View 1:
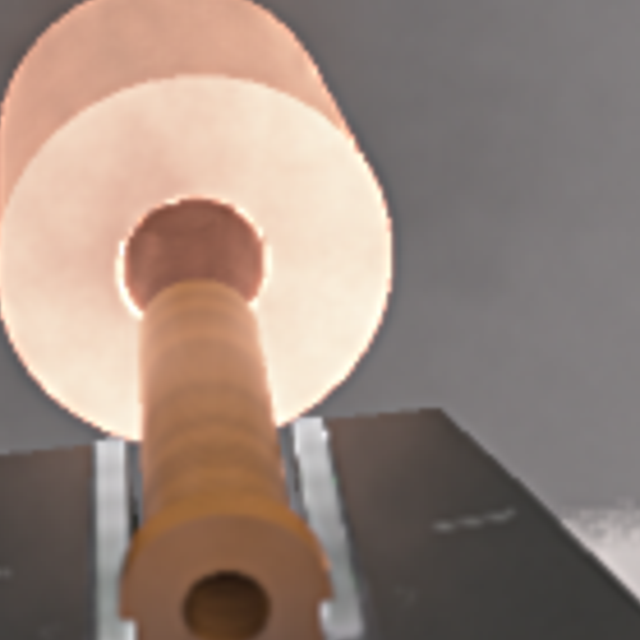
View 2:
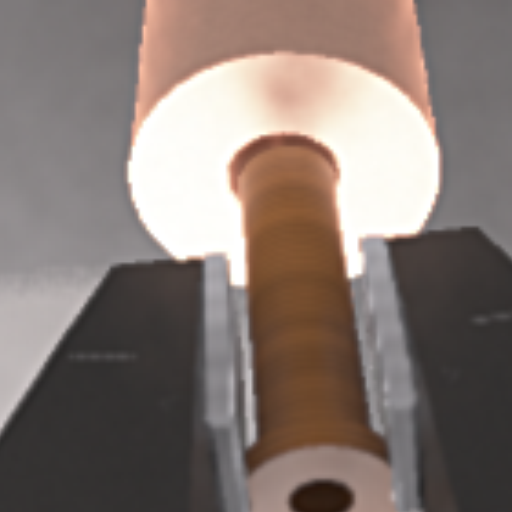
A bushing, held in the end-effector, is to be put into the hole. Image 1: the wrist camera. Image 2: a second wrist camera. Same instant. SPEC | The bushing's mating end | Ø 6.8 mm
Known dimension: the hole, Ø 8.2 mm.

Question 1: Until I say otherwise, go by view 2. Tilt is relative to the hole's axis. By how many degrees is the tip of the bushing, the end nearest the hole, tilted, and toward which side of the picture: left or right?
3° to the left
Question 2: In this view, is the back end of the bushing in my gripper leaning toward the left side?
No
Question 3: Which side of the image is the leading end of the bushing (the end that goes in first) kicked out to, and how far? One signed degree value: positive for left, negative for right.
3°
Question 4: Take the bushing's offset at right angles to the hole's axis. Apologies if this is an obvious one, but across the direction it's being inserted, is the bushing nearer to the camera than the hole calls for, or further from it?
nearer
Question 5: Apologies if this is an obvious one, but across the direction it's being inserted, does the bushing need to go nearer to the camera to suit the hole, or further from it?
further
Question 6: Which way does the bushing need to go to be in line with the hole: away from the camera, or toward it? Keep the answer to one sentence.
It needs to go away from the camera.
